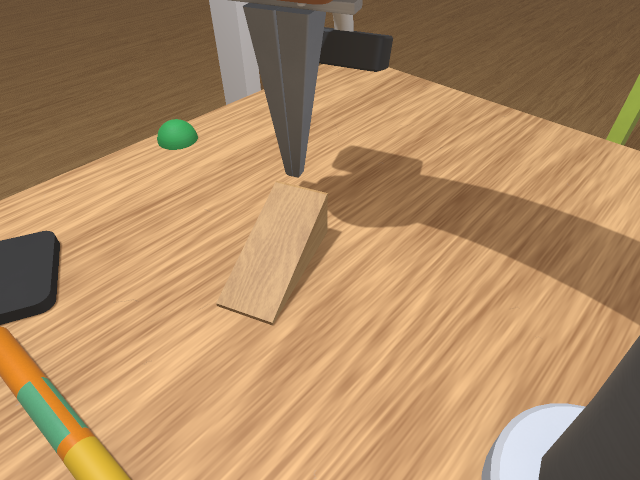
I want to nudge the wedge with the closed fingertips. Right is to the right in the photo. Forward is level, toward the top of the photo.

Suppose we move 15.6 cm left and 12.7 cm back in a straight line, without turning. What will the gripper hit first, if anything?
The wedge
